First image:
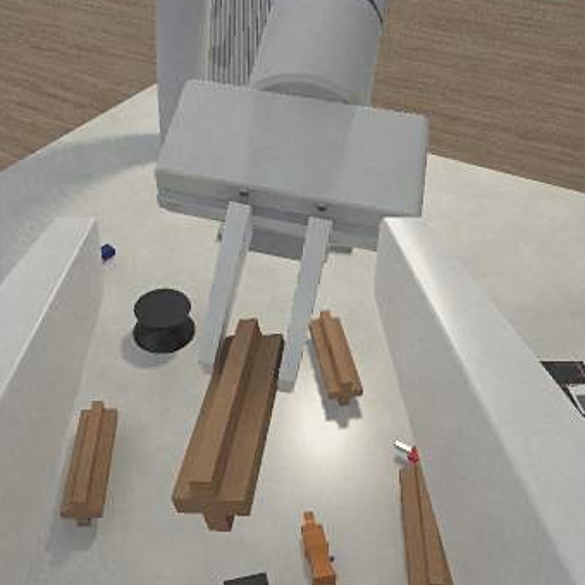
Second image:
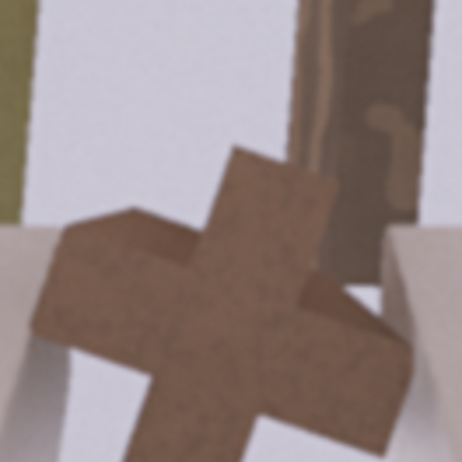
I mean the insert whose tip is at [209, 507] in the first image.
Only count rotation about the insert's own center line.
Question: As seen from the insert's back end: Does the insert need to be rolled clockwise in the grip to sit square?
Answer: no
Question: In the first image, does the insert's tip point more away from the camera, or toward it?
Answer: toward
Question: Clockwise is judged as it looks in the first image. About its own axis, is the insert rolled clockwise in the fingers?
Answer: no
